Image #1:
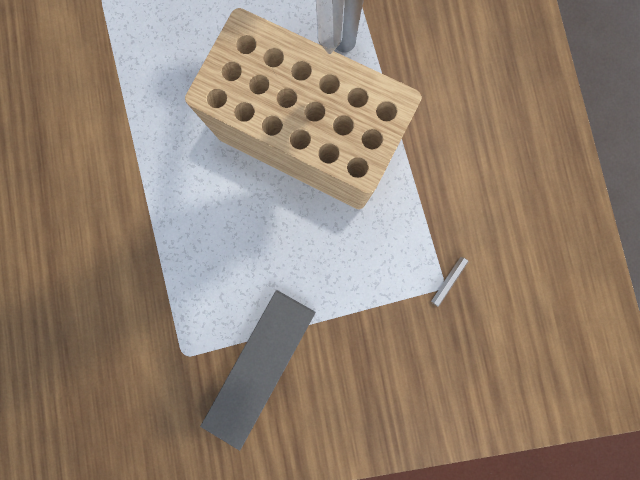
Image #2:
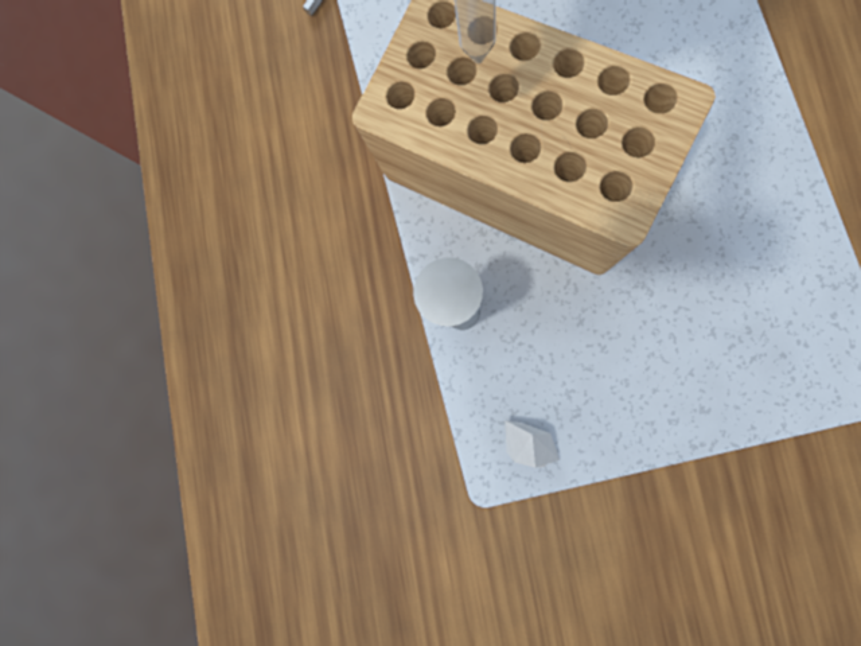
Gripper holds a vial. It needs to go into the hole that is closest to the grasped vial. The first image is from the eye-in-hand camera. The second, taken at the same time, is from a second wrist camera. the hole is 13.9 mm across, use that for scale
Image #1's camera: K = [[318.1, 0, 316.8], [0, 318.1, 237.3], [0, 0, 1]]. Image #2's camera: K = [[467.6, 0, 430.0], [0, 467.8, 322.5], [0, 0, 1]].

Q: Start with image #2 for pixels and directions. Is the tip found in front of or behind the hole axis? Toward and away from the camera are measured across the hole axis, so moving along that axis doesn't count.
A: behind
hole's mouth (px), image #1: [329, 83]
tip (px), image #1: [329, 51]
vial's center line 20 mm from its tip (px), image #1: [330, 24]
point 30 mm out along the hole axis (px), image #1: [329, 55]
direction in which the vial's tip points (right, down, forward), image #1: [0.03, 0.08, 1.00]
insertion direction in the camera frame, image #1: [0.03, 0.08, 1.00]
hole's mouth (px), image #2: [482, 129]
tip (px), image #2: [478, 59]
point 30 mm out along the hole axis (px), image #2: [480, 92]
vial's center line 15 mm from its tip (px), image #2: [477, 31]
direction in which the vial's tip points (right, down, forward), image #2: [0.14, 0.08, 0.99]
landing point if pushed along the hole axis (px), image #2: [482, 117]
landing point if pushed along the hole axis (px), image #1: [329, 91]
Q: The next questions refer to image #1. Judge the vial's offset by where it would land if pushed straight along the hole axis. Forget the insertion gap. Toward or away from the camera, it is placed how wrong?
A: Too much toward the camera
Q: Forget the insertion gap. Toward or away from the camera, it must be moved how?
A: Away from the camera
